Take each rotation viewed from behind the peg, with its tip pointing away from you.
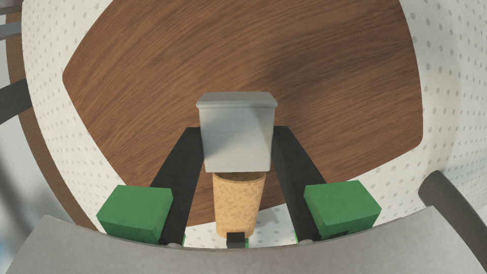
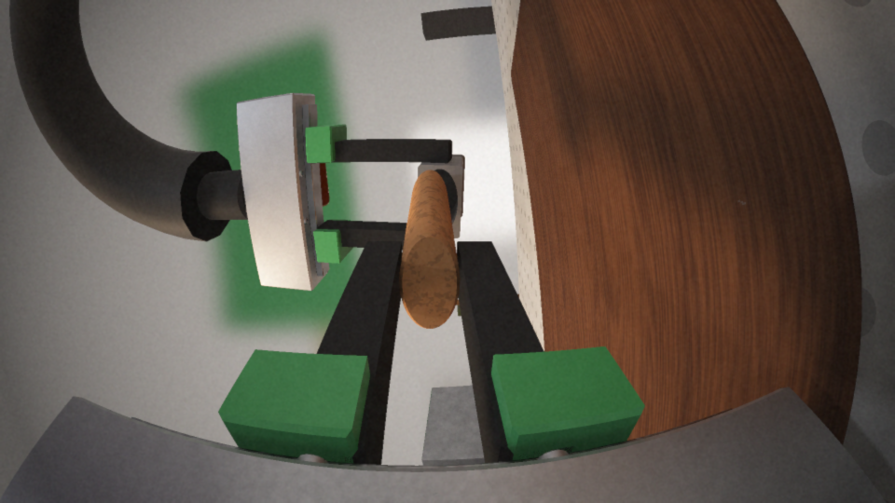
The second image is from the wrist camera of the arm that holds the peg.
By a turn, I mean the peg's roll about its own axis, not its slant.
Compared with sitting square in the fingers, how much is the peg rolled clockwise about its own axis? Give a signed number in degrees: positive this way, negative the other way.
0
